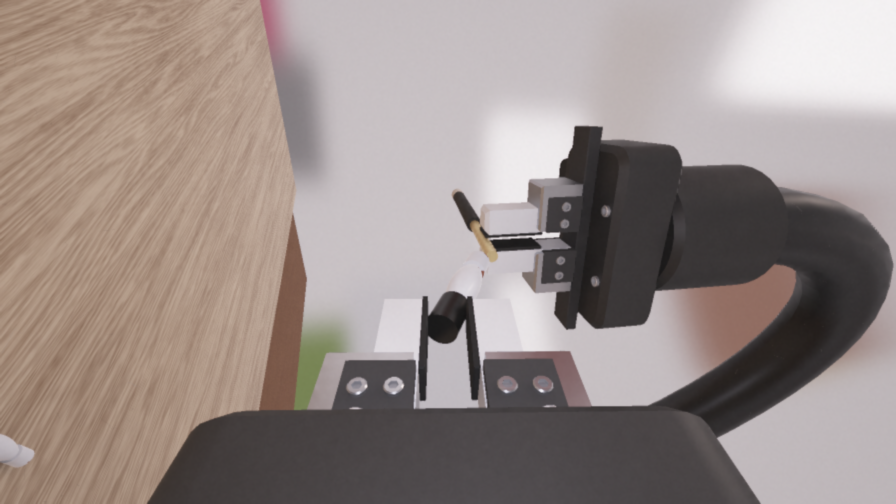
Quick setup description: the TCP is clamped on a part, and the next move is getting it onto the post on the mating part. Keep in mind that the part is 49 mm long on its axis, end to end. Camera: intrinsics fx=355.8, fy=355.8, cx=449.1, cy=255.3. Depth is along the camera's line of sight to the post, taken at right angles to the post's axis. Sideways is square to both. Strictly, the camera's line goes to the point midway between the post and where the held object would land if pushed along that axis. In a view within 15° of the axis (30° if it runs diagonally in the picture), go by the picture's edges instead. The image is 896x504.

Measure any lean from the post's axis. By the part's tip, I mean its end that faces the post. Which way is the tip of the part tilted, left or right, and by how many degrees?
Right, 23 degrees

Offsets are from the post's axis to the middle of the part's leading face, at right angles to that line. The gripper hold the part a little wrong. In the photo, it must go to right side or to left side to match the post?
Right side

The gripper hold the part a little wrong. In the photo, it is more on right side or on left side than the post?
Left side
